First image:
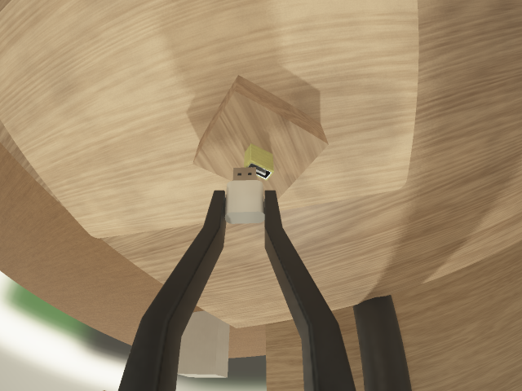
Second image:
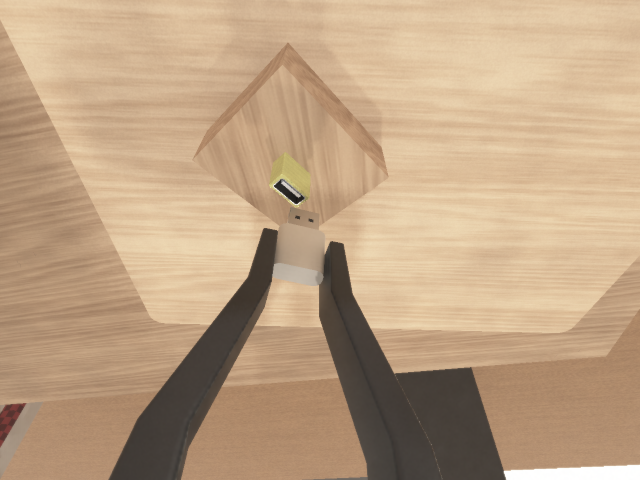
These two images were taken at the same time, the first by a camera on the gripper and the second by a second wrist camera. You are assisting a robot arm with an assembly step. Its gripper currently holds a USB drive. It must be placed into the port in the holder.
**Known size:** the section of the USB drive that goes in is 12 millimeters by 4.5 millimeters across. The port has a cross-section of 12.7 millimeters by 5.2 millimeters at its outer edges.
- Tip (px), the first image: (244, 170)
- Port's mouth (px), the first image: (258, 171)
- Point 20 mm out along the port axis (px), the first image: (258, 196)
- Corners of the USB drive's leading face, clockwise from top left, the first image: (233, 167), (256, 166), (256, 173), (233, 174)
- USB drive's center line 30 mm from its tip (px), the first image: (244, 213)
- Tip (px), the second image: (304, 214)
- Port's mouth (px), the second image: (289, 192)
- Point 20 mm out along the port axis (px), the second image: (285, 224)
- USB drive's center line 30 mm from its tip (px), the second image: (297, 268)
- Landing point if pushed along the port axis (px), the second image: (304, 205)
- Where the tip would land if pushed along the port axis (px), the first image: (245, 164)
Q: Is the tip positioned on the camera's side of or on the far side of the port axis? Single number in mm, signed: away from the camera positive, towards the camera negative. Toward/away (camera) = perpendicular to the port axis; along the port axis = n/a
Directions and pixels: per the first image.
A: -4.7
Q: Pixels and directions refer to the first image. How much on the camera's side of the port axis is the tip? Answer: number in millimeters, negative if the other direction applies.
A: +4.7
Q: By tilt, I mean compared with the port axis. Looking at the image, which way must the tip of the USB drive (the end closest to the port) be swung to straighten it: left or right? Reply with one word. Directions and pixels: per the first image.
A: right
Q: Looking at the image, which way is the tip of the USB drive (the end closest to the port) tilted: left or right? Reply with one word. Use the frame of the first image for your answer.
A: left
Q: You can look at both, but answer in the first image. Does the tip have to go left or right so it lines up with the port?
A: Right
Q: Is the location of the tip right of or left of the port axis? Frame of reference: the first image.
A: Left
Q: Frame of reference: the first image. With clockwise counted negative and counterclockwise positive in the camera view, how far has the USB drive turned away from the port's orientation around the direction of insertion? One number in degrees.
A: +32°
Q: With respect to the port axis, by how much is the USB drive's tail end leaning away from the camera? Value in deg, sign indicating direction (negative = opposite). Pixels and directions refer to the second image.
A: -1
